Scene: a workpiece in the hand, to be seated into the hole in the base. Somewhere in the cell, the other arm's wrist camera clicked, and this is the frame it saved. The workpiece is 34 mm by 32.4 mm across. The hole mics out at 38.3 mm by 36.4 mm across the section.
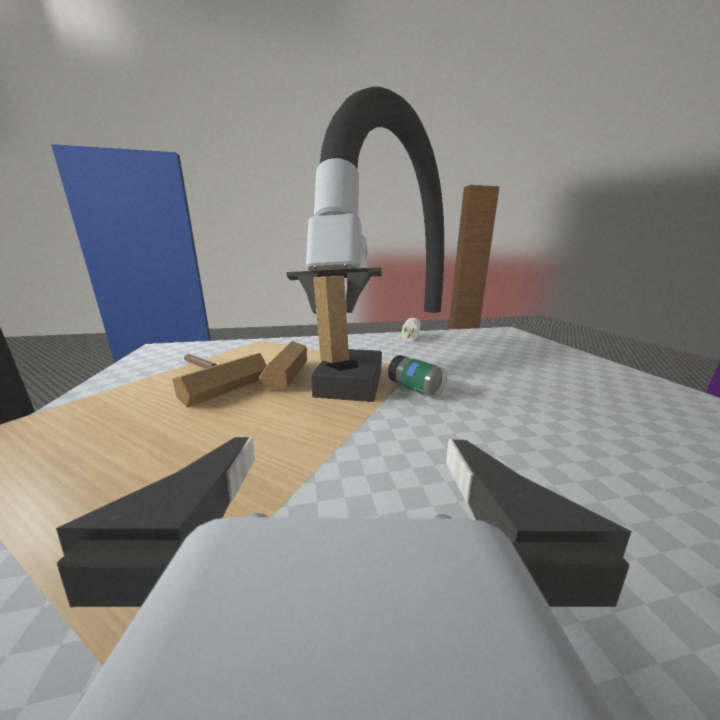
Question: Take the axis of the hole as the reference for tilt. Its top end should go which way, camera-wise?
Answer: Toward the camera.
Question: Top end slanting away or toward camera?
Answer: away
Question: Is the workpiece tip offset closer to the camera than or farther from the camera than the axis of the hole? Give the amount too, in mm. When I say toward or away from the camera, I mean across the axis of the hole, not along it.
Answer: Hard to tell from this view: probably between 2.0 mm closer and 12.0 mm farther. A closer look or another angle would help.
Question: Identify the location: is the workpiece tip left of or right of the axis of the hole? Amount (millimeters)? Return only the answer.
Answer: Left, 8.7 mm
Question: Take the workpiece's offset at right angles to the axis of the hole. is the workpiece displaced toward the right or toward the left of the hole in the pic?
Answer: toward the left
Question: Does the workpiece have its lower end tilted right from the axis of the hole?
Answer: Yes
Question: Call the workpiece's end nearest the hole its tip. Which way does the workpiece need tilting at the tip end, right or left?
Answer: Left
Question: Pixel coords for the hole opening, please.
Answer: [343, 364]
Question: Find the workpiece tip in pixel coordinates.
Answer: [335, 359]
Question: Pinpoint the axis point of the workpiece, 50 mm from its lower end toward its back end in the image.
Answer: [332, 316]
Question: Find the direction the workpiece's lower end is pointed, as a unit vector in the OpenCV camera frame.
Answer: [0.05, 0.96, 0.29]
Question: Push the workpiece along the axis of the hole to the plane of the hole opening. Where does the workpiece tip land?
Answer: [335, 361]
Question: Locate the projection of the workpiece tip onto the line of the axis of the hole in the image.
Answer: [343, 361]
